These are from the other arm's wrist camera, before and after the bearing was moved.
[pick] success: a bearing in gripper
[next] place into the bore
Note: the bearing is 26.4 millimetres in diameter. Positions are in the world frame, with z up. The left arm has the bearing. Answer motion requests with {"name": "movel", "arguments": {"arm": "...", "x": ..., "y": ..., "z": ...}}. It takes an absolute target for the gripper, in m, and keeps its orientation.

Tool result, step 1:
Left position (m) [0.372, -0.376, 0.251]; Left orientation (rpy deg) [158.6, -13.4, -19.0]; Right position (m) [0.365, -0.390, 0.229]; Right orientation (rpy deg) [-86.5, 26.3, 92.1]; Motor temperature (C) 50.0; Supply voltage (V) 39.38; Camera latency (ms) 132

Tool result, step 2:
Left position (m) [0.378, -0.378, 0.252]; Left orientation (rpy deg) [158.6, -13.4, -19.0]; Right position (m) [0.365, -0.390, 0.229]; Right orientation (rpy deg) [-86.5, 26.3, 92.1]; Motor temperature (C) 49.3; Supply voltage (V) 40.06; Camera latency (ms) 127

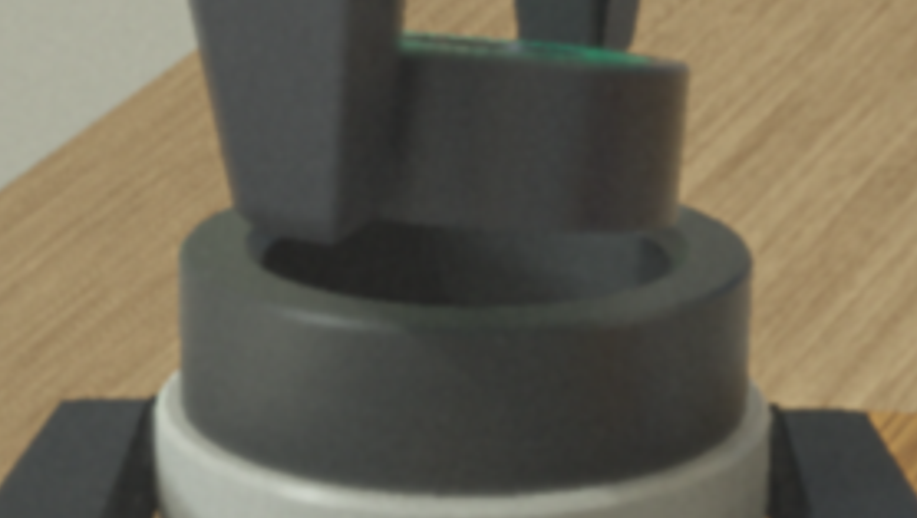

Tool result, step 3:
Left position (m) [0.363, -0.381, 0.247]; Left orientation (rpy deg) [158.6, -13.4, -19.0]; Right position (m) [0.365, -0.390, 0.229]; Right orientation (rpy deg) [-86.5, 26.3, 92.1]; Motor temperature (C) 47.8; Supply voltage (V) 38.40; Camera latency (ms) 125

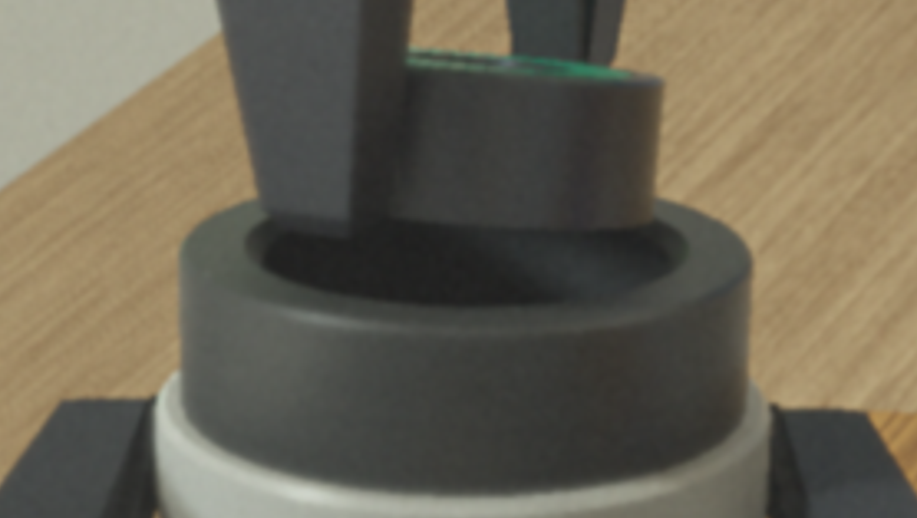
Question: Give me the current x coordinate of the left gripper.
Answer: 0.363 m

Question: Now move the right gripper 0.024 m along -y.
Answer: {"name": "movel", "arguments": {"arm": "right", "x": 0.365, "y": -0.414, "z": 0.229}}
